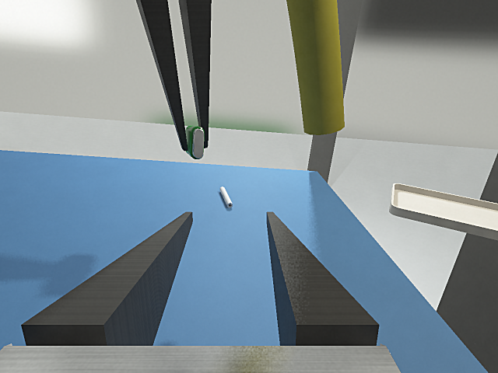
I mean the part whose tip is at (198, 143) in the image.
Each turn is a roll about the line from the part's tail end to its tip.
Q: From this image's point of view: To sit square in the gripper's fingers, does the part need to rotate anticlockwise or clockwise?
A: Anticlockwise
